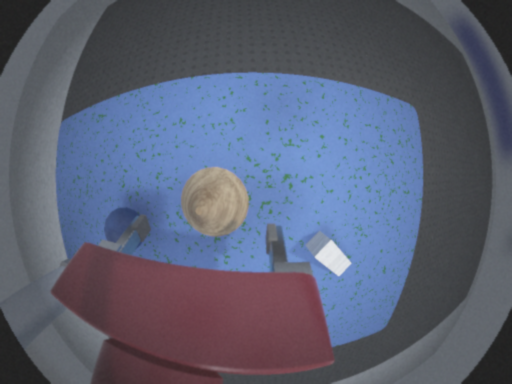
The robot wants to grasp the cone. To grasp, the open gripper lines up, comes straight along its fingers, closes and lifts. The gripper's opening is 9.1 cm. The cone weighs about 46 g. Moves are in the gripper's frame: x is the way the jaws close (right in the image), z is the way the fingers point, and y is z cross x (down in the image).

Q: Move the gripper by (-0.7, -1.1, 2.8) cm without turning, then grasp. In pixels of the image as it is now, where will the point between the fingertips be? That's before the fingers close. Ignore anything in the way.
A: (200, 194)

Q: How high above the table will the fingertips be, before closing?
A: 3.9 cm

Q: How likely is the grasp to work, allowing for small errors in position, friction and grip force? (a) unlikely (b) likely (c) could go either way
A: c

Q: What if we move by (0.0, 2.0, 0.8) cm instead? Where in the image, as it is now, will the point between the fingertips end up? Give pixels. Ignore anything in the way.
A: (207, 240)

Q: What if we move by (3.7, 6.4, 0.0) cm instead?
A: (251, 279)

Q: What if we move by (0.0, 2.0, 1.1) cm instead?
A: (208, 237)

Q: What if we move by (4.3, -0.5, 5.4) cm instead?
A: (261, 188)

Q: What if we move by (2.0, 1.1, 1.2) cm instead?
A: (231, 230)

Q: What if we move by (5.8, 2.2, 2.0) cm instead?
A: (277, 234)

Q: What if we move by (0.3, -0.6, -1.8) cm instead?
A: (197, 240)
